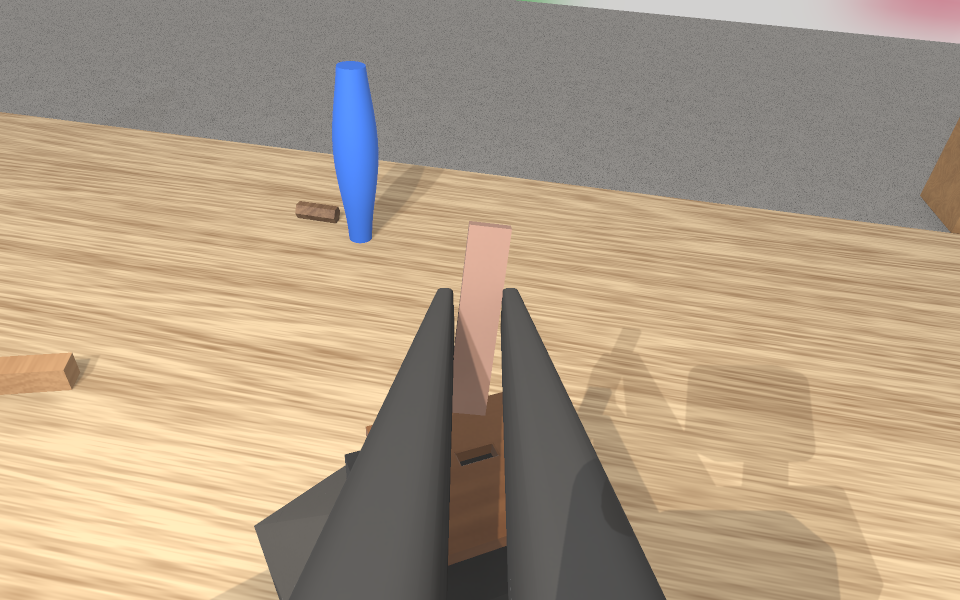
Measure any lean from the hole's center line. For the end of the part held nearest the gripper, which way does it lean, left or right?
right
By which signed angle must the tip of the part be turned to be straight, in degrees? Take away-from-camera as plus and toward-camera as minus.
+16°
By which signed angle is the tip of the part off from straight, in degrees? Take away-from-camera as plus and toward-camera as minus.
-16°
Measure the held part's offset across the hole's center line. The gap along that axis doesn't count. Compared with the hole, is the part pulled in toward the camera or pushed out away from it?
Pushed out
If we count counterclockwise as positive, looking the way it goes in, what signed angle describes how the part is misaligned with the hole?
-22°
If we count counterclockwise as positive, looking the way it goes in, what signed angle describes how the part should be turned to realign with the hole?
22°
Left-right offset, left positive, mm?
3.0 mm
